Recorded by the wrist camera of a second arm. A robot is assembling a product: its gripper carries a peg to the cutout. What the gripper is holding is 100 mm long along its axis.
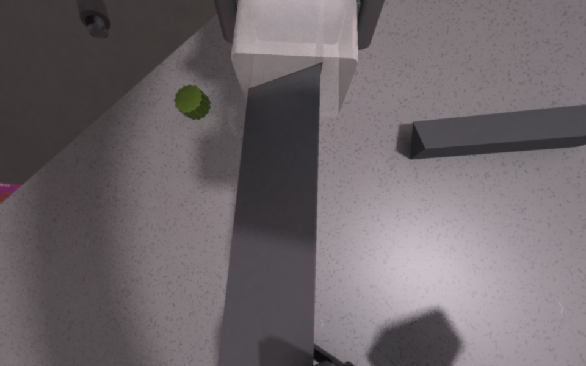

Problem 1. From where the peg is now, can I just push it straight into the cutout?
Yes. It's lined up and straight, so push it straight in.
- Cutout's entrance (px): [293, 91]
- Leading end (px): [293, 92]
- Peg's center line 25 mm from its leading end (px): [289, 163]
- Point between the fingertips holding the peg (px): [278, 348]
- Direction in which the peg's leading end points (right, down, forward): [0.05, -0.97, 0.24]
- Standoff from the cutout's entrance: 0.2 mm
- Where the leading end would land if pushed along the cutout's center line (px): [293, 91]
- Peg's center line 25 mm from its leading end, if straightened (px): [289, 163]
